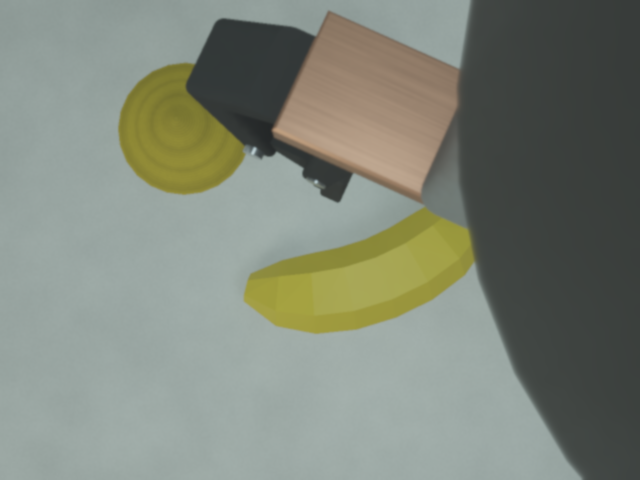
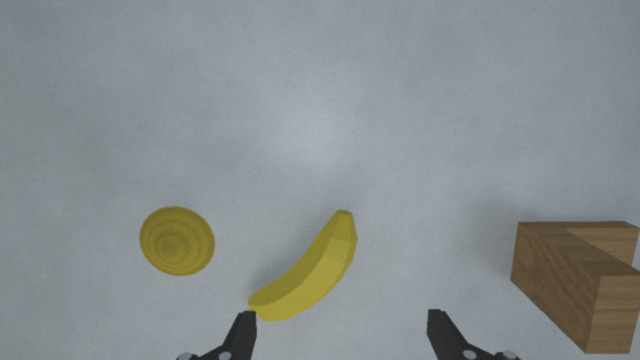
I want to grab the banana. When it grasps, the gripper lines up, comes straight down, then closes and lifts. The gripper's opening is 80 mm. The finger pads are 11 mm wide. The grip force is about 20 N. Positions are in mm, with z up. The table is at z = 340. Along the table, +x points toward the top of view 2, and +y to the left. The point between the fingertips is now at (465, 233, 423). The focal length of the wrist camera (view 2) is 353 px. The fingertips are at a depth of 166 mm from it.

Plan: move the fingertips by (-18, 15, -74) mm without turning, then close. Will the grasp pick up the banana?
Yes

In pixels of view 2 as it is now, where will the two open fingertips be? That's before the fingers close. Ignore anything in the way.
(253, 277) and (370, 276)

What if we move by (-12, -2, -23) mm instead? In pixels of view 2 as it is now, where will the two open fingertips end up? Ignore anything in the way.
(268, 314) and (416, 313)

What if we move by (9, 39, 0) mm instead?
(172, 306) and (344, 305)

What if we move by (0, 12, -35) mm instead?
(245, 283) and (387, 282)
